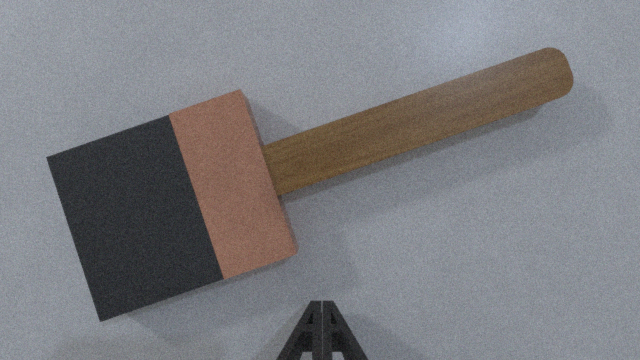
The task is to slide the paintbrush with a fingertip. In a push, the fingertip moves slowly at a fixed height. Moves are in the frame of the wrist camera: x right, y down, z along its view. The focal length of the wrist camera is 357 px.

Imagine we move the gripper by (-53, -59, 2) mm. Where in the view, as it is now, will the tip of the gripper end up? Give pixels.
(175, 142)

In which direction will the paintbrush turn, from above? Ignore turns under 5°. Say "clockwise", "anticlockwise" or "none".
clockwise

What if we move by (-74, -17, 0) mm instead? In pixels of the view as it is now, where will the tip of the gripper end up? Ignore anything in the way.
(115, 258)
